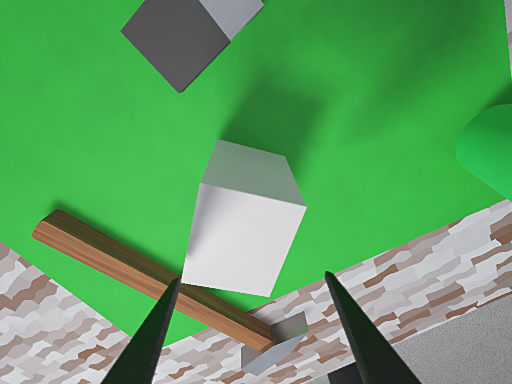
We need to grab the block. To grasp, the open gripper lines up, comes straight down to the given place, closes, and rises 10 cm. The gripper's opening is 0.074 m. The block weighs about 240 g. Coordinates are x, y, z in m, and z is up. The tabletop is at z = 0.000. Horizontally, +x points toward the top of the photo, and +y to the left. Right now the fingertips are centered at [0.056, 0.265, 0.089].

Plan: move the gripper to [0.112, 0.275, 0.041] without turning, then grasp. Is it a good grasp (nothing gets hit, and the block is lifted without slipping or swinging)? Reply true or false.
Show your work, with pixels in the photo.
Open fingertips: [169, 148] and [295, 144]
Their height above the table: 0.041 m
Way in: clear.
Between the pads: nothing. They close 0.003 m to the side of it.
Answer: false

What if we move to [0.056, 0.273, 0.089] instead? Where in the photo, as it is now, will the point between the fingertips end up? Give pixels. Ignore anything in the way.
[237, 277]

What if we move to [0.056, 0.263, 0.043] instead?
[254, 225]

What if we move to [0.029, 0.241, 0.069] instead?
[289, 283]

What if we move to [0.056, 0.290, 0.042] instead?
[215, 226]

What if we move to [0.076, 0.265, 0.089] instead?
[253, 247]

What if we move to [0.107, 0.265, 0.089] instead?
[252, 189]

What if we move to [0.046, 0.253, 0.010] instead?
[265, 212]
